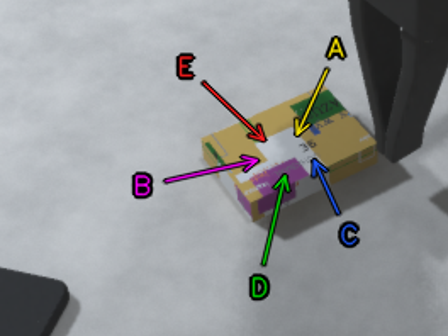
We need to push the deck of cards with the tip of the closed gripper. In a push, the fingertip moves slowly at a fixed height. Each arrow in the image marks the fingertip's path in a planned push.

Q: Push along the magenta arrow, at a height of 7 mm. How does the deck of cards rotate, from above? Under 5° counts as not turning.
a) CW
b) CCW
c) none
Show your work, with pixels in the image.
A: The push goes from (165, 181) to (256, 160).
In the image, it goes mostly right.
The center of mass is at (289, 150).
The push's line passes through the center of mass.
Pushing right, through the center of mass, slides it with almost no turn.
Answer: c
